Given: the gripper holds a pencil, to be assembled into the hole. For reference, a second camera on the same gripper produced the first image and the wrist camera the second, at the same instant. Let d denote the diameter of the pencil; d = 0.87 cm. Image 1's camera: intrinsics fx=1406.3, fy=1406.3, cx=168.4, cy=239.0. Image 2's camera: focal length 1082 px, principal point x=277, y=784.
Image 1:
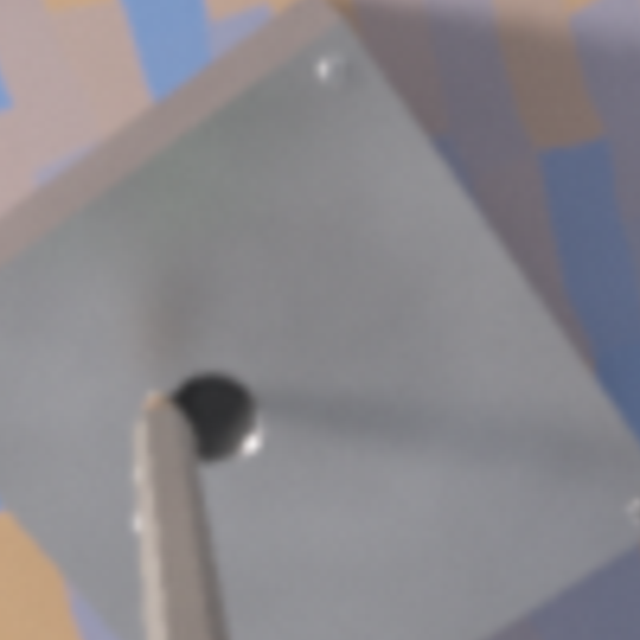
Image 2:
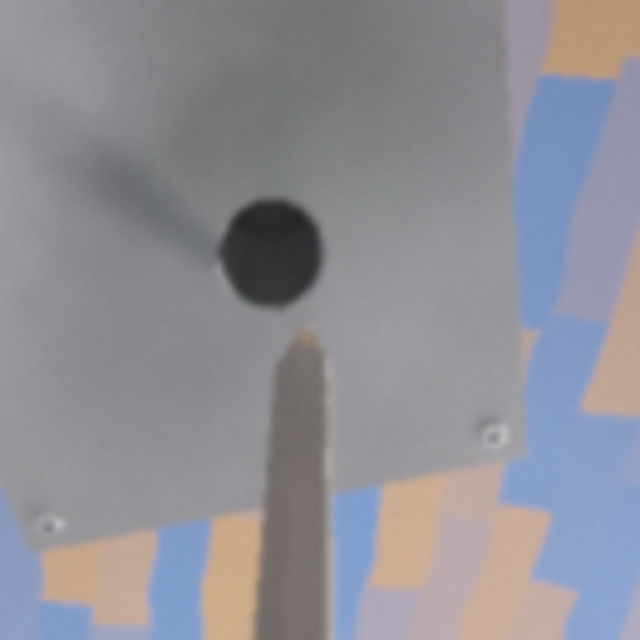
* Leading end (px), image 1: x=157, y=390
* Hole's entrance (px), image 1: x=210, y=420
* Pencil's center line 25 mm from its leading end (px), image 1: x=165, y=453
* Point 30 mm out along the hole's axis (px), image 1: x=222, y=509
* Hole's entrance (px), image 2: x=271, y=256
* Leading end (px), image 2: x=306, y=324
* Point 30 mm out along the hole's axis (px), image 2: x=272, y=333
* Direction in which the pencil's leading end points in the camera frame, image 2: [0.03, -0.71, 0.70]
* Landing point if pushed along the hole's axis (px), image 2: x=305, y=318
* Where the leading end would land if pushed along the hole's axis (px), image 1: x=157, y=385

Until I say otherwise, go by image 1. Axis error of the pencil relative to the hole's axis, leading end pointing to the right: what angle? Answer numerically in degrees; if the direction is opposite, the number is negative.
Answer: -2

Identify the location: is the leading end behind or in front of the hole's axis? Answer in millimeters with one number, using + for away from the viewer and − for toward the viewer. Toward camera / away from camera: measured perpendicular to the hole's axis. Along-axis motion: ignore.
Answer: -7

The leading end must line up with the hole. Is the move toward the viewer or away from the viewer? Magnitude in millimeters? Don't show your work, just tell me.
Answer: Away, 7 mm

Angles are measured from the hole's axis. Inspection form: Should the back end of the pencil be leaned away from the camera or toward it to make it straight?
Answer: The back end should be leaned 3° away from the camera.

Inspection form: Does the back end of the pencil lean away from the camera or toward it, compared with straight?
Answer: The back end leans 3° toward the camera.
